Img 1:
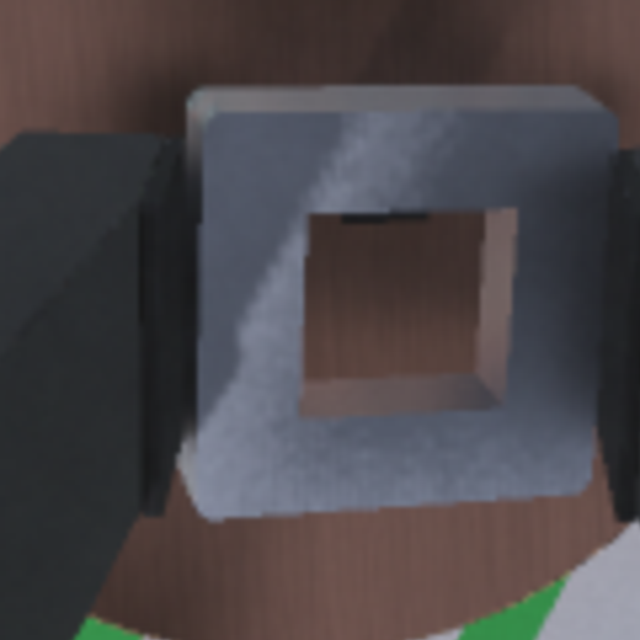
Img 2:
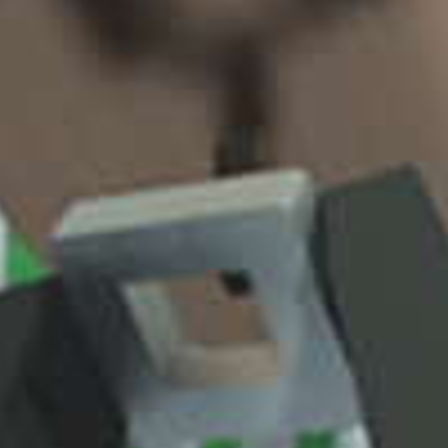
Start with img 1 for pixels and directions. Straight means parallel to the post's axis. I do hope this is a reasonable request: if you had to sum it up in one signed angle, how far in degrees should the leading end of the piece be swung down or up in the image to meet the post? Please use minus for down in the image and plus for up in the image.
-10°
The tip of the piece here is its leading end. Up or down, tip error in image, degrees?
Up 10°
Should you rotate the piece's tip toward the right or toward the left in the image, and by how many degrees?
Toward the right, 13°
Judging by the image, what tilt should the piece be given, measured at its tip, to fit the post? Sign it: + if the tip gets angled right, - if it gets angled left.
13°
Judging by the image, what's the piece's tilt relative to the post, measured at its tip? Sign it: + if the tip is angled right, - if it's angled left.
-13°
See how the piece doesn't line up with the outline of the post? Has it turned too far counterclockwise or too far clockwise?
clockwise
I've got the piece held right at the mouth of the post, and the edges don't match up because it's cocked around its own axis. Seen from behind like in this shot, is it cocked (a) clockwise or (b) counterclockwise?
a
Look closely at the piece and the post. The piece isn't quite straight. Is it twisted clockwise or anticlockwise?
clockwise
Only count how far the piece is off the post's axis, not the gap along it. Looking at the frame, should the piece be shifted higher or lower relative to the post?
Higher
